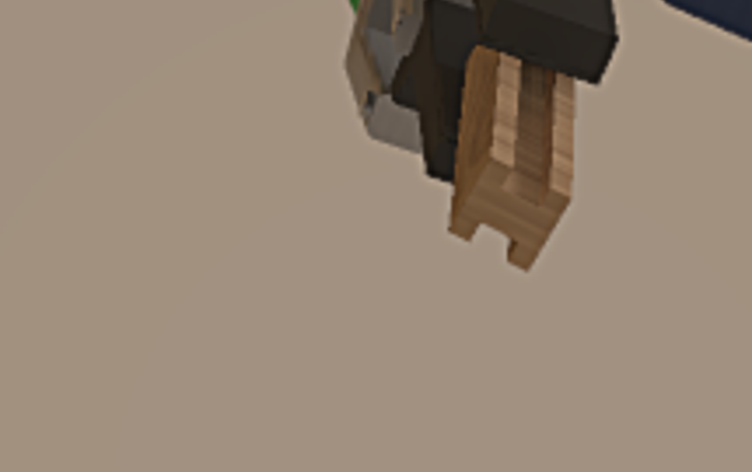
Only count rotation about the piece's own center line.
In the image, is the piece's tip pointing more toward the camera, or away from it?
Toward
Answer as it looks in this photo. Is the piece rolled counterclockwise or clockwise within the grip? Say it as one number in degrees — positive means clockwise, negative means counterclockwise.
7
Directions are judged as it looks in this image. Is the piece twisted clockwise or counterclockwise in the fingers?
Clockwise
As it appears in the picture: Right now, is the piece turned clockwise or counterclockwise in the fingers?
Clockwise
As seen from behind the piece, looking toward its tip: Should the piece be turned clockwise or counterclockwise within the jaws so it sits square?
Clockwise
